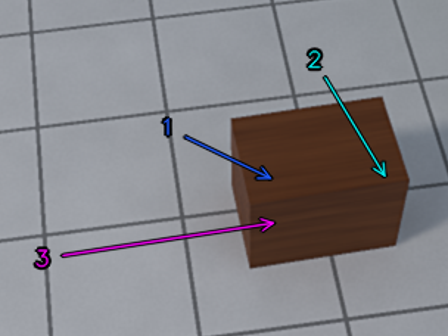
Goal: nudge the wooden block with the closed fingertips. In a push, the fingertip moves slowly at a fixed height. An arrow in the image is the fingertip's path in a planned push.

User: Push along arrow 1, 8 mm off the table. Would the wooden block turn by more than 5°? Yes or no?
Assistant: Yes
